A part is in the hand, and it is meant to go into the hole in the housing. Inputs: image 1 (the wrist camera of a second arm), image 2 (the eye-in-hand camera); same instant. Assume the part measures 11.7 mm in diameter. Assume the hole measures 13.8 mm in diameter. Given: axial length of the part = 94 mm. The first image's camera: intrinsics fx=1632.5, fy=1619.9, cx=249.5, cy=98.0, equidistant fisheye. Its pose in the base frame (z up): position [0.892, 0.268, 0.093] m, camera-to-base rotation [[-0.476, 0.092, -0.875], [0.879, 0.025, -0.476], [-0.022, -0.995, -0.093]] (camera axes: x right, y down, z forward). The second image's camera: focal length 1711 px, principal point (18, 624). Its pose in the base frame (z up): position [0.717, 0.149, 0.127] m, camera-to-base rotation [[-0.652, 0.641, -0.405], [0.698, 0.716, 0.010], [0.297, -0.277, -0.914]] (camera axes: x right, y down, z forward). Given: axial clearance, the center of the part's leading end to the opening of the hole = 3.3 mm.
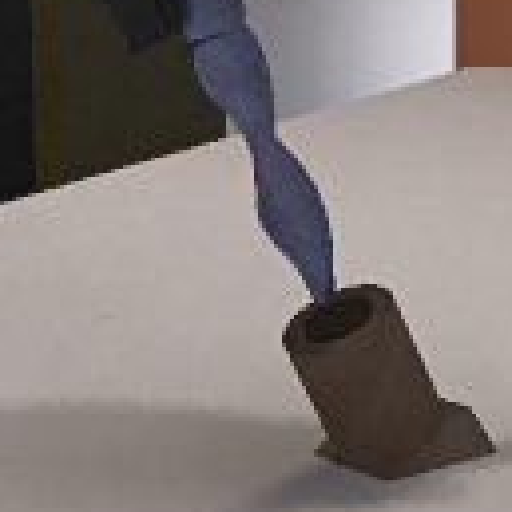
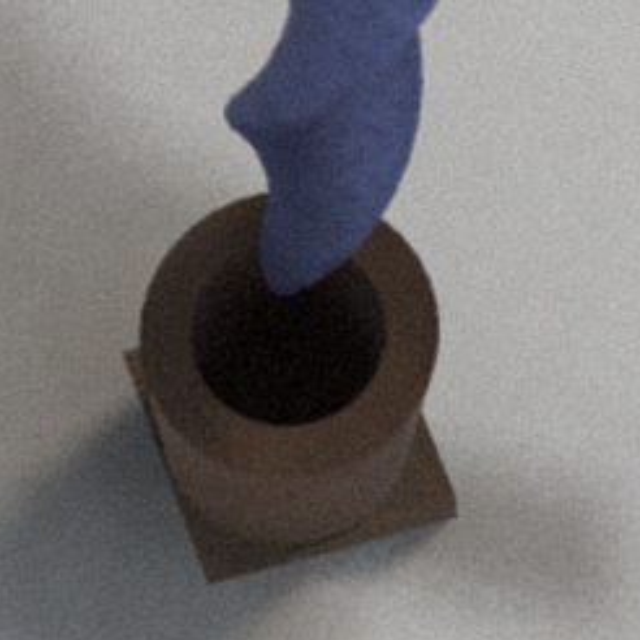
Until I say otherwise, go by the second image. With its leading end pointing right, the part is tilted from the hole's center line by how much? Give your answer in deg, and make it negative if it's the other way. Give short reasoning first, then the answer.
Leading end at (303, 216)
20 mm back along its center line: (325, 90)
If it were straight, that would be at (309, 89)
The difference has a component of 16.1 px right
At about 17.52 px/mm, that's 16.1 / 17.52 = 0.9 mm
Its back end leans asin(0.9 / 20) = 3° that way, so its leading end points left
=> -3
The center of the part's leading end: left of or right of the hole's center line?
Right
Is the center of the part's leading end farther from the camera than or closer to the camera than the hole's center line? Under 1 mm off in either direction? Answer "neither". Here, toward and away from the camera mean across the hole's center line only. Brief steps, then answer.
The second image: leading end at (303, 216), hole at (287, 331)
The first image: leading end at (322, 287), hole at (337, 319)
Let g be the gap along the axis, d the offset away from the second image's camera, and s the offset to the right in the second image
s ≈ 0.8 mm
In the second image it looks 7.9 mm out along the axis: 0.3 g + 0.95 d - 0.01 s = 7.9
In the first image it looks 6.3 mm out along the axis: 0.88 g + 0.47 d + 0.05 s = 6.3
Solving: g = 3.2 mm, d = 7.3 mm
=> Farther
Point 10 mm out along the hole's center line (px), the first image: (315, 273)
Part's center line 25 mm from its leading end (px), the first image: (272, 166)
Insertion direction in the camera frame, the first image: [0.40, 0.85, 0.34]
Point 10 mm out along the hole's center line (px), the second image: (288, 285)
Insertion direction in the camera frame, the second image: [0.15, 0.13, 0.98]
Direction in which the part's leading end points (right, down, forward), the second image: [0.10, 0.13, 0.99]
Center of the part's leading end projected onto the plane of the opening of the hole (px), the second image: (302, 233)
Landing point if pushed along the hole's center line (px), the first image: (329, 301)
